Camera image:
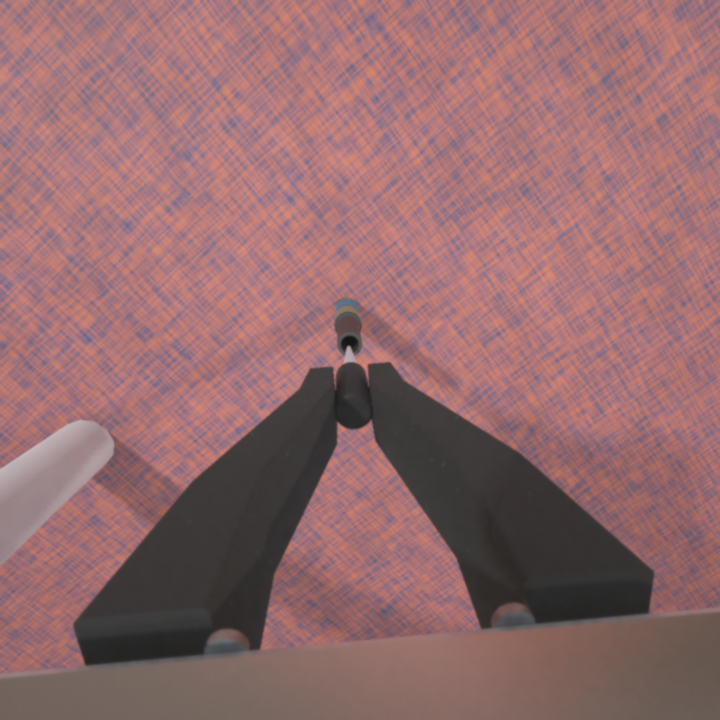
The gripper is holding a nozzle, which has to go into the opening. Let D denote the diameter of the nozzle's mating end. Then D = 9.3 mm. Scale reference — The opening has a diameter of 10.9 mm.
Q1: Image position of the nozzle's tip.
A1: (348, 347)
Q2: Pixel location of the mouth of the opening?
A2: (349, 344)
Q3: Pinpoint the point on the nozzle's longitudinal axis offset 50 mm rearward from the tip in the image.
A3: (350, 373)
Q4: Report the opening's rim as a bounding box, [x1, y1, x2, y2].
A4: [340, 335, 359, 353]
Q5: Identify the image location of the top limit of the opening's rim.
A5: (349, 335)
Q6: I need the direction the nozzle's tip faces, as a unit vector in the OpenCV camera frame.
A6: [-0.04, -0.27, 0.96]
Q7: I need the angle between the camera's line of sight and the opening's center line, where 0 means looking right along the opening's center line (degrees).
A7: 13°
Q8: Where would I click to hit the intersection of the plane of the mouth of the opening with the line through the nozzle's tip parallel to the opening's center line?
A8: (348, 344)
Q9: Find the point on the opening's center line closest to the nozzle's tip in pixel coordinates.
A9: (350, 347)
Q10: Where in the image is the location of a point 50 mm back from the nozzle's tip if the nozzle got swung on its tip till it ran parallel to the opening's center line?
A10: (350, 373)
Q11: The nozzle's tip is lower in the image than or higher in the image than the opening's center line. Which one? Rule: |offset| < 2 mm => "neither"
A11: neither
